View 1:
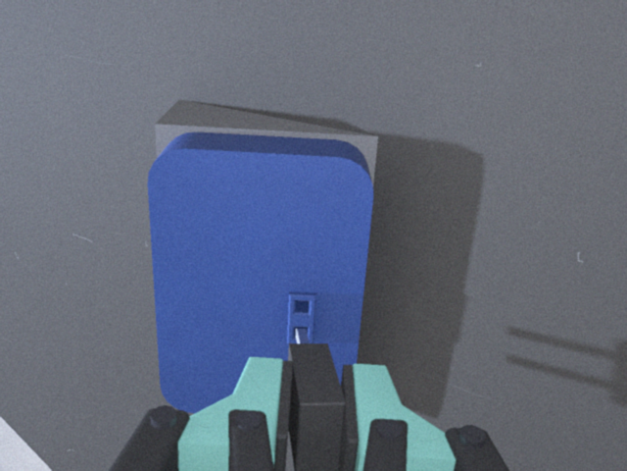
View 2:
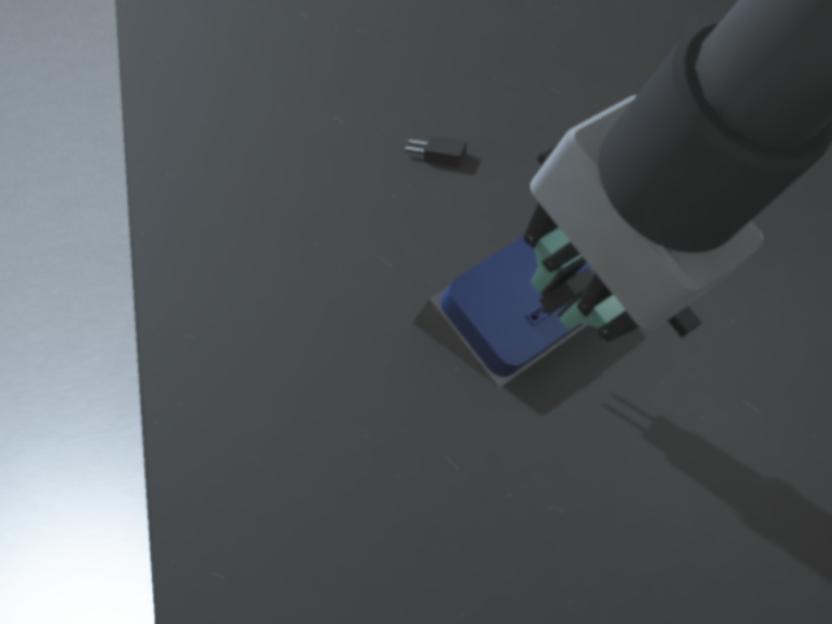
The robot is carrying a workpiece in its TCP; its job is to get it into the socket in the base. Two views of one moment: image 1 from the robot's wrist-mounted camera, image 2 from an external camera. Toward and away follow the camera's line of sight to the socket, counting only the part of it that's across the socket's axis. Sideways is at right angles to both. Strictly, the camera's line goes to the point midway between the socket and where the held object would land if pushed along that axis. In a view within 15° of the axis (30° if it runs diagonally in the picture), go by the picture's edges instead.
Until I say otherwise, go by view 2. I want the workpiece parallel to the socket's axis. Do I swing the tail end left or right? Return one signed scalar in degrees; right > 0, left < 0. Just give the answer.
-9
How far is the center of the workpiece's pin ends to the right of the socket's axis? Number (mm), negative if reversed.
-0.7
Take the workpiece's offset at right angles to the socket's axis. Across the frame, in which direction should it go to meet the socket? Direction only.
right
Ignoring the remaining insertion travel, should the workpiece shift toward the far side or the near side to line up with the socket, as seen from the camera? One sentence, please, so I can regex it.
It should shift toward the far side.
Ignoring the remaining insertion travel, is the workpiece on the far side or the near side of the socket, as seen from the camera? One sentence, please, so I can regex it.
It is on the near side.
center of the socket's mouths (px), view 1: (301, 320)
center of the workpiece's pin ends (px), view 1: (300, 346)
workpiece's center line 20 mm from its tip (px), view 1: (309, 392)
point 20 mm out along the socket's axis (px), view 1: (299, 367)
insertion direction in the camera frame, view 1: [0.01, -0.42, 0.91]
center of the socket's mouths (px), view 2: (540, 312)
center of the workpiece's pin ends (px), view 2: (540, 310)
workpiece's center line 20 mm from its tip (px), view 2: (562, 295)
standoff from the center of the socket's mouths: 6.7 mm
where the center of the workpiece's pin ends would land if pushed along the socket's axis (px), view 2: (535, 316)
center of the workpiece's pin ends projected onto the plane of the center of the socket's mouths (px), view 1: (300, 332)
